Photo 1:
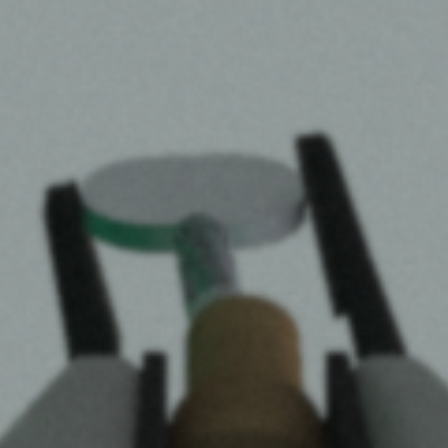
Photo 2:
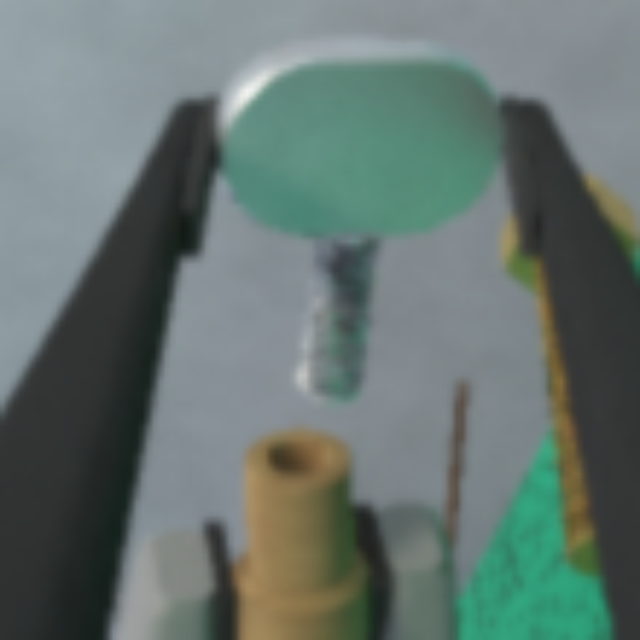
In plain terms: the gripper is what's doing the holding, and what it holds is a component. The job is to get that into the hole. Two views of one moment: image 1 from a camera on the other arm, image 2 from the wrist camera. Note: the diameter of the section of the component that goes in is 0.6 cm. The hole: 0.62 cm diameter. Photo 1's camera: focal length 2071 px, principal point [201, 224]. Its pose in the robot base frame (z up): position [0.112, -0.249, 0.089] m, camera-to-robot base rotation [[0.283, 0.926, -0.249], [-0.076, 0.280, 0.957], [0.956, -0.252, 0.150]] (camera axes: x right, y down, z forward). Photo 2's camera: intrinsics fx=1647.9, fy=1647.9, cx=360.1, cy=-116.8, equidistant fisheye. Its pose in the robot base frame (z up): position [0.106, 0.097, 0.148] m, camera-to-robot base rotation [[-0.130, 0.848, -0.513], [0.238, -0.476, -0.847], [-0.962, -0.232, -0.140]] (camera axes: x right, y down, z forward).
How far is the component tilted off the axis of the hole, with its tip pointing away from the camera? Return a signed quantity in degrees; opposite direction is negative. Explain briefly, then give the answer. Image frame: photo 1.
Tip at [216, 316]
30 mm back along its center line: [190, 187]
If it were straight, that would be at [215, 165]
The difference has a component of 20.3 px further from the camera
At about 7.75 px/mm, that's 20.3 / 7.75 = 2.6 mm
Its back end leans asin(2.6 / 30) = 5° that way, so its tip points nearer to the camera
Final answer: -5

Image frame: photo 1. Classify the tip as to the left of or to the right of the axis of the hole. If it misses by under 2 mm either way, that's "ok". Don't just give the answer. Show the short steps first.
Tip at [216, 316], hole at [242, 340]
Gap along the axis ≈ 10.6 mm
Pushed straight in, it lands at [217, 378]
Its miss has a component of 26.1 px to the left
Scale that way ≈ 10.64 px/mm
Offset = 26.1 / 10.64 = 2.5 mm
Final answer: Left

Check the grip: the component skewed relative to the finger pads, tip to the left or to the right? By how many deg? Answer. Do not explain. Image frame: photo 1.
Right, 6°

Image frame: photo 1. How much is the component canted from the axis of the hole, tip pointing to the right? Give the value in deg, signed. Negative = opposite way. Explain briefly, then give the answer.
Tip at [216, 316]
30 mm back along its center line: [190, 187]
If it were straight, that would be at [215, 165]
The difference has a component of 25.0 px to the left
At about 8.96 px/mm, that's 25.0 / 8.96 = 2.8 mm
Its back end leans asin(2.8 / 30) = 5° that way, so its tip points to the right
Final answer: 5

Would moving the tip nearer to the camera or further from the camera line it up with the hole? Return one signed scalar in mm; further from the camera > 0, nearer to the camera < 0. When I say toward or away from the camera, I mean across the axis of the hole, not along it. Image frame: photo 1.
-4.4

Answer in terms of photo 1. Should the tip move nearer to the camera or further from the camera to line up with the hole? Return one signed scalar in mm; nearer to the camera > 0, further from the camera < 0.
4.4
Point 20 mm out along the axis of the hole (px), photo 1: [239, 227]
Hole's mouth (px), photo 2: [298, 456]
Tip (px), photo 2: [330, 386]
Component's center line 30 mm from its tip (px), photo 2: [365, 98]
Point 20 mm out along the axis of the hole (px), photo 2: [294, 278]
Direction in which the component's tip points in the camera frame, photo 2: [-0.11, 0.94, 0.31]
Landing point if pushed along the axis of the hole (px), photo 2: [331, 478]
